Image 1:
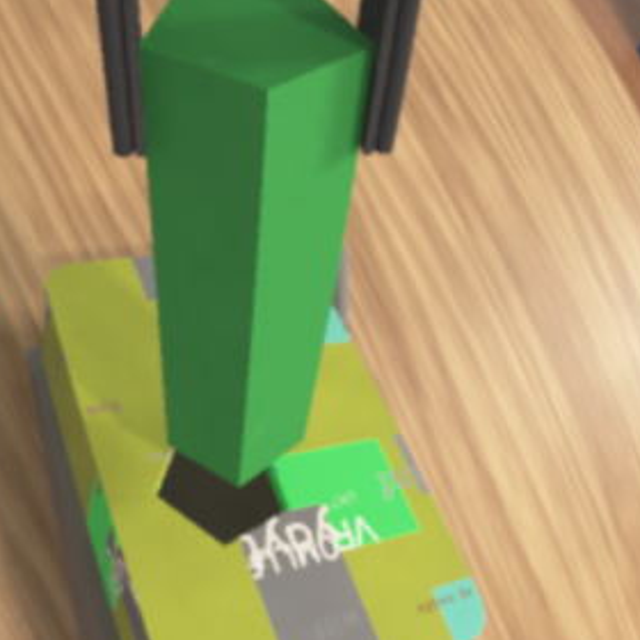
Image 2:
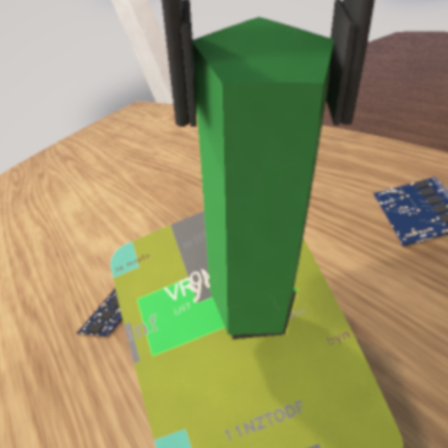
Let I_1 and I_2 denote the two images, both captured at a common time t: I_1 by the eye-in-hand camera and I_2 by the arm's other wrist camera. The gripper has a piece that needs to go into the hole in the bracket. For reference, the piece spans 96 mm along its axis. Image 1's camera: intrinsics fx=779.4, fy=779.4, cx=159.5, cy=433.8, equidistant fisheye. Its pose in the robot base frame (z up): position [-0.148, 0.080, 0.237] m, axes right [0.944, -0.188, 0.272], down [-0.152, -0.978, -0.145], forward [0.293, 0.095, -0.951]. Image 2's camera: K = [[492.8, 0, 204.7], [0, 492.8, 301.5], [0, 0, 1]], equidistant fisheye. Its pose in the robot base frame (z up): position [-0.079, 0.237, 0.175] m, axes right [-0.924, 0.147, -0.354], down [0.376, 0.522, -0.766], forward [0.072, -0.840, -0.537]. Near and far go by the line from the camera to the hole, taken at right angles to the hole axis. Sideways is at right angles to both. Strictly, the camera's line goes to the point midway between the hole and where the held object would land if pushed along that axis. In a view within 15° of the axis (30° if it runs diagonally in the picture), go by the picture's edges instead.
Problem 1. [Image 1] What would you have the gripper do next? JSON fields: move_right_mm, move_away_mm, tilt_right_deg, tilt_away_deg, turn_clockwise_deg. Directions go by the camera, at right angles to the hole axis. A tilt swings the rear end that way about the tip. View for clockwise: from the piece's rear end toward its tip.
{"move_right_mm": 2.7, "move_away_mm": -5.7, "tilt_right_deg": 10, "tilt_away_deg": 7, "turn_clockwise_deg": 2}
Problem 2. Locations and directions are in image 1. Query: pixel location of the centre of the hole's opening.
[222, 481]
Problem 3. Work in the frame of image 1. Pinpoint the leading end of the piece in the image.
[234, 423]
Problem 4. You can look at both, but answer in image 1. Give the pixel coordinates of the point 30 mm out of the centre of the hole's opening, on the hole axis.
[256, 405]
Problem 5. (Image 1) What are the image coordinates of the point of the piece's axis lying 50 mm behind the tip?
[243, 266]
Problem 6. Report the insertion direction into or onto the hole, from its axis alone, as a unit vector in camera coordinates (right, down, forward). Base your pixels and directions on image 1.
[-0.16, 0.56, 0.81]
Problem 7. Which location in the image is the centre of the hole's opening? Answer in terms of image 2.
[257, 304]
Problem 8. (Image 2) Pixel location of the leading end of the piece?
[253, 301]
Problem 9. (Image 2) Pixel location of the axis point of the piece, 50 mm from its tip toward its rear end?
[259, 202]
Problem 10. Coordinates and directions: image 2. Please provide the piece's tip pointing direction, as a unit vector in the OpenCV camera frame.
[0.05, 0.52, 0.85]
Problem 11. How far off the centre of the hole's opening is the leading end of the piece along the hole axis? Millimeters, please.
14.5 mm
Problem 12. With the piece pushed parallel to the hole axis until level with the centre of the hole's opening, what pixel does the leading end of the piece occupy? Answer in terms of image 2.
[259, 319]
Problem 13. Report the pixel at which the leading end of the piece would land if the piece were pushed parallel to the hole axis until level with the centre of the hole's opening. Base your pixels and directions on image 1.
[220, 458]
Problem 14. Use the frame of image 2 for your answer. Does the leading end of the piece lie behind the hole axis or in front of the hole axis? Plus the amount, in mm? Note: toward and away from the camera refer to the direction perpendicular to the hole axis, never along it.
In front, 6.2 mm
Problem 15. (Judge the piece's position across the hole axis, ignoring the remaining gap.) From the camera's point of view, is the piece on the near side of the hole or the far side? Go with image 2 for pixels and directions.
The near side.
